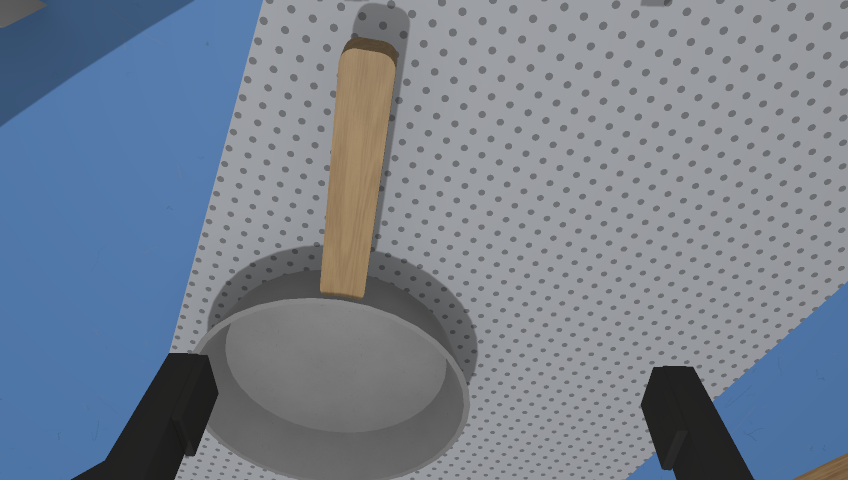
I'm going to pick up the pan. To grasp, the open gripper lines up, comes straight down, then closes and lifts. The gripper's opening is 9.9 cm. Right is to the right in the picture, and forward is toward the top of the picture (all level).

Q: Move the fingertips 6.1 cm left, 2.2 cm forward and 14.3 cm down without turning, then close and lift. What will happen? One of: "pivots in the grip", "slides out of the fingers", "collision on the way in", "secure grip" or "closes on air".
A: pivots in the grip
